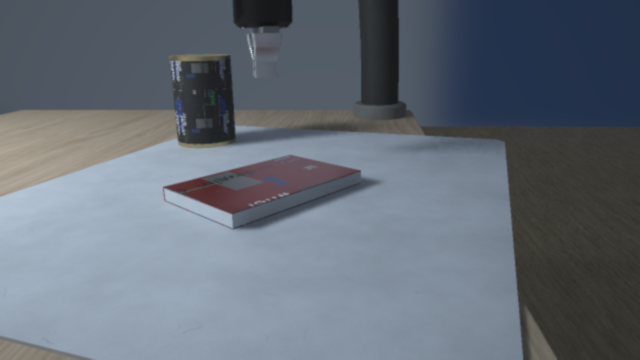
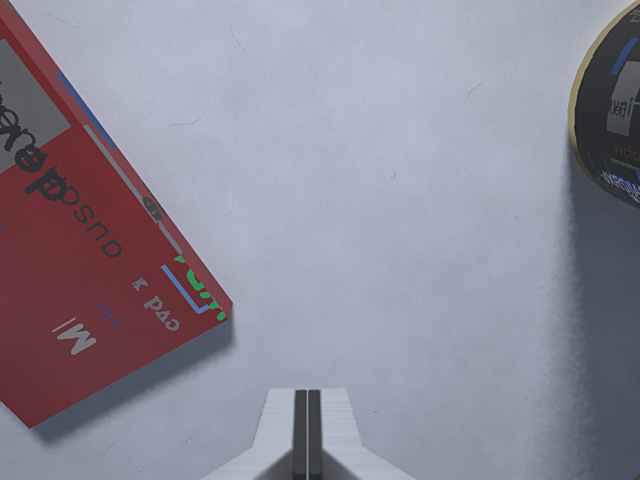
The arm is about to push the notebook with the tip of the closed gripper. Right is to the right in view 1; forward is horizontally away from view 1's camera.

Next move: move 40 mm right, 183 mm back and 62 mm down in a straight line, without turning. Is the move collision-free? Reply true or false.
true
